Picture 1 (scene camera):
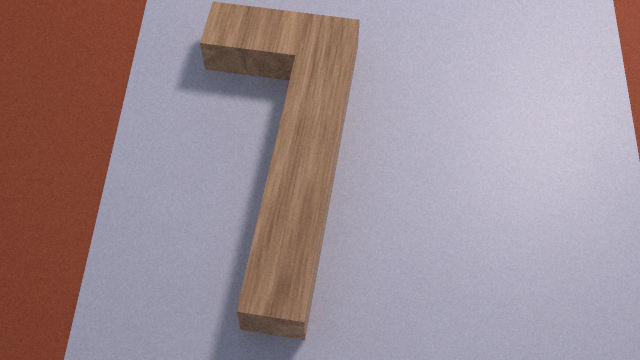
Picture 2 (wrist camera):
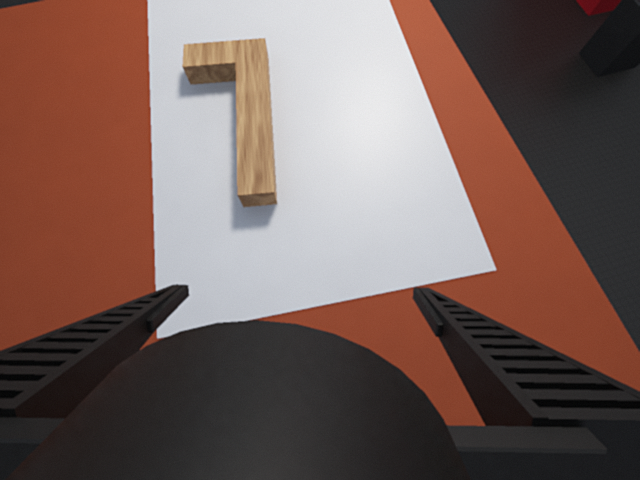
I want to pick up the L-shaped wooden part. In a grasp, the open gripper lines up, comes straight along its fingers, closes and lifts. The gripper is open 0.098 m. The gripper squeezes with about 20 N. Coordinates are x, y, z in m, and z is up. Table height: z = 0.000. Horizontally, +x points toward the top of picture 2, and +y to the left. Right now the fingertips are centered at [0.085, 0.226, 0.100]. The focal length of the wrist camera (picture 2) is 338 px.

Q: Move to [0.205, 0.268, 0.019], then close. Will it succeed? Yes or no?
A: Yes

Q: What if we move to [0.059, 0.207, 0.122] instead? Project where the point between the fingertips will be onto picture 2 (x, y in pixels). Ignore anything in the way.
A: [348, 352]

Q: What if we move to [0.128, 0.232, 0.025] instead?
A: [300, 252]
